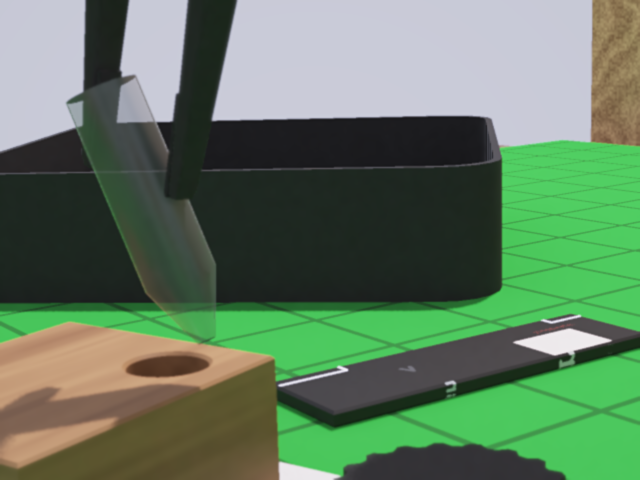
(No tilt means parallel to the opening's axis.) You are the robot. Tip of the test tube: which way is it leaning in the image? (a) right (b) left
a

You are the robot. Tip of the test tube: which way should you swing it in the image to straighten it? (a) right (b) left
b

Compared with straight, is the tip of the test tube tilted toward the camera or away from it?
The tip is tilted 10° toward the camera.

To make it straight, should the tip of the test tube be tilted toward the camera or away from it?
The tip should be tilted 10° away from the camera.

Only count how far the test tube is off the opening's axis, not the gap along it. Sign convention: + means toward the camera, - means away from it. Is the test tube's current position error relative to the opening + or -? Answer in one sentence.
The error is +.

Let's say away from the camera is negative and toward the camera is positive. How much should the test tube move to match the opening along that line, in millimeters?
-12 mm

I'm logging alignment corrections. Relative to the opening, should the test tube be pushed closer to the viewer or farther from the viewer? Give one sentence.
It should be pushed farther from the viewer.

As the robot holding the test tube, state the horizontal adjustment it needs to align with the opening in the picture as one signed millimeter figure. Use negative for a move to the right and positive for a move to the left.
+7 mm

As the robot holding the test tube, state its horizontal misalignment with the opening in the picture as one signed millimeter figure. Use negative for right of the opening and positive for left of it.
-7 mm

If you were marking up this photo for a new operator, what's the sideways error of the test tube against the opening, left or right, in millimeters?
Right, 7 mm
